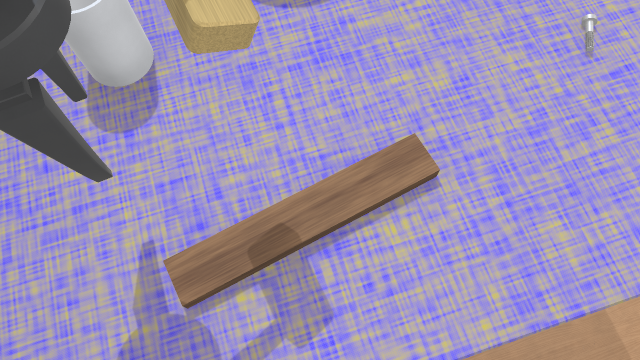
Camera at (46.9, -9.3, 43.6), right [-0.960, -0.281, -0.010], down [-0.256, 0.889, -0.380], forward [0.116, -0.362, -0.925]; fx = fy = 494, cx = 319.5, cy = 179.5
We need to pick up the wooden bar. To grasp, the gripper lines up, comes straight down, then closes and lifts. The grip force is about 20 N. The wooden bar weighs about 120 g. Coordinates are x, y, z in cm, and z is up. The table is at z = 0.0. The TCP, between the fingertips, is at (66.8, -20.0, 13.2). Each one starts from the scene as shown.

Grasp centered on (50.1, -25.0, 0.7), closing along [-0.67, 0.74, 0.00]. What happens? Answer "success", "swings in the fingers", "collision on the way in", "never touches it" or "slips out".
success

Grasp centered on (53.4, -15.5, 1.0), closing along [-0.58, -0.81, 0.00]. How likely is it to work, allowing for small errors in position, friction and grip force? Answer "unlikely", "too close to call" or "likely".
unlikely

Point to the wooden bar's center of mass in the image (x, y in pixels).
(306, 216)

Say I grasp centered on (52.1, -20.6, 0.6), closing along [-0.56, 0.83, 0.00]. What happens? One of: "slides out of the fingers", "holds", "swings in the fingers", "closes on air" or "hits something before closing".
hits something before closing

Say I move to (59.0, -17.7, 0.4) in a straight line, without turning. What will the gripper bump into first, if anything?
The wooden bar

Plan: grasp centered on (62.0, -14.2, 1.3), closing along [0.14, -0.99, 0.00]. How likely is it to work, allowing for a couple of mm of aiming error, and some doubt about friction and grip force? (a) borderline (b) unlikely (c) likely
b
